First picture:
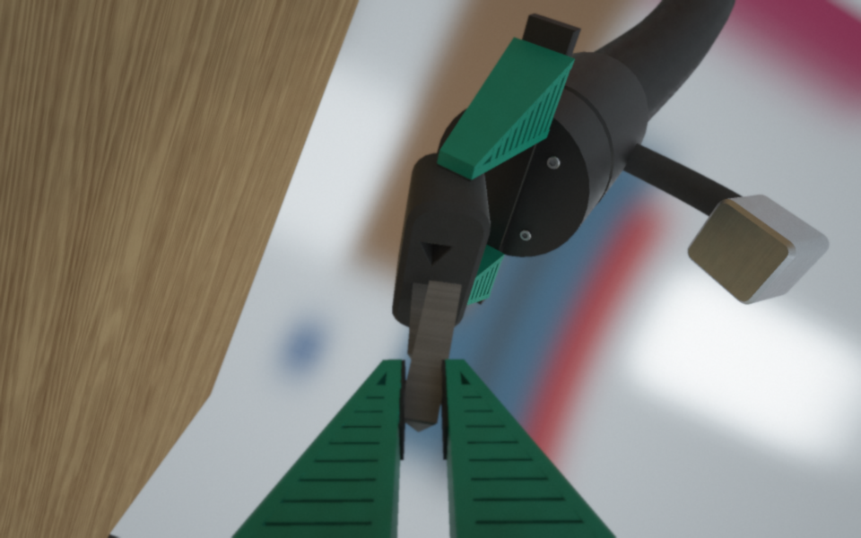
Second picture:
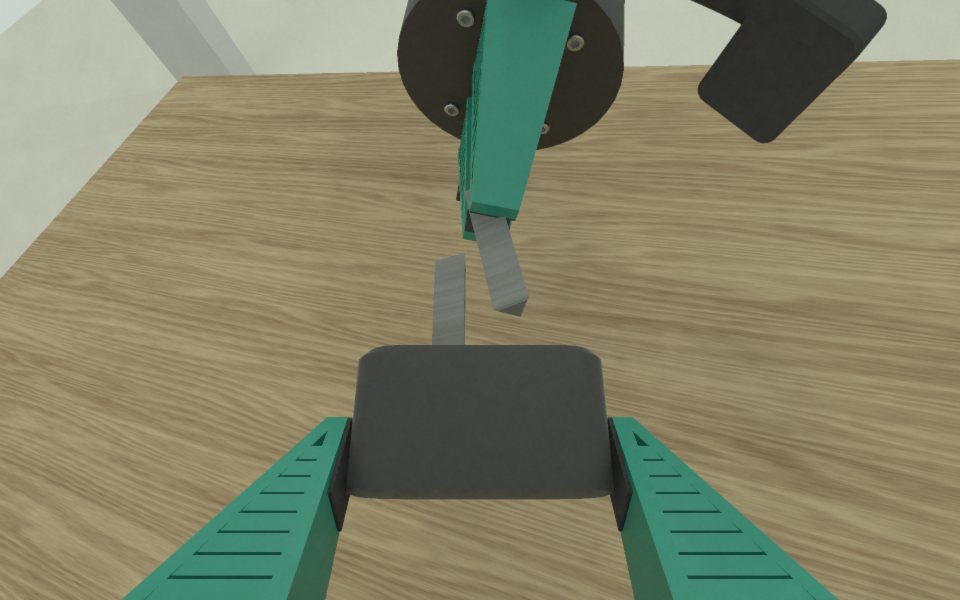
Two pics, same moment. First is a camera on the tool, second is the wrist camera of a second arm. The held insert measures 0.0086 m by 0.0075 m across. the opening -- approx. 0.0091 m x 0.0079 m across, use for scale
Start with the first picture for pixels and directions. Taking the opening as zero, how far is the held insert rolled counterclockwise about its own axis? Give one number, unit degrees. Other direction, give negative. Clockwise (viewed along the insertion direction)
9

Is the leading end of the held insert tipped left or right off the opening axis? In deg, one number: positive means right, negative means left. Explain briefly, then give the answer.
Leading end at x=445, y=287
30 mm back along its center line: x=424, y=391
If it were straight, that would be at x=445, y=381
The difference has a component of 20.4 px left
At about 4.44 px/mm, that's 20.4 / 4.44 = 4.6 mm
Its rear end leans asin(4.6 / 30) = 9° that way, so its leading end points right
Final answer: 9

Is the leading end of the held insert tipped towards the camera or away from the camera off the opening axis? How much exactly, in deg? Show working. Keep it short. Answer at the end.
If it were straight, the held insert would be seen about 44° from end-on
It's seen about 54° from end-on
Its rear end leans 54 - 44 = 10° away from the camera, so its leading end points towards the camera
Final answer: 10 degrees towards

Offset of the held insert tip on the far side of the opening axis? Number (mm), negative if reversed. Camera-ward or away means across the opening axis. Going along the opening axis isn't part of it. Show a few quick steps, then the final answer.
The first picture: leading end at x=445, y=287, opening at x=434, y=251
The second picture: leading end at x=514, y=309, opening at x=523, y=363
Let g be the gap along the axis, d the offset away from the first picture's camera, and s the offset to the right in the first picture
s ≈ 3.2 mm
In the first picture it looks 9.4 mm out along the axis: 0.64 g + 0.77 d - 0.01 s = 9.4
In the second picture it looks 12.4 mm out along the axis: 0.95 g + 0.08 d + 0.3 s = 12.4
Solving: g = 11.8 mm, d = 2.4 mm
Final answer: 2.4
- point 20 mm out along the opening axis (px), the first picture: x=432, y=302
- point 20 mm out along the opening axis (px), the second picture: x=520, y=284
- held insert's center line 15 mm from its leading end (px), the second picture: x=500, y=258
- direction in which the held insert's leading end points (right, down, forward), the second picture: [0.20, 0.83, -0.52]
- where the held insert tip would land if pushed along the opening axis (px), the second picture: x=516, y=358
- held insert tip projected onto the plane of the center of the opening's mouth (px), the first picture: x=445, y=258

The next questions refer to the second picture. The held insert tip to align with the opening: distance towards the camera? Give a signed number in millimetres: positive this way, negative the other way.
-3.7

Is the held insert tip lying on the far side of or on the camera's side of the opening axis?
camera's side
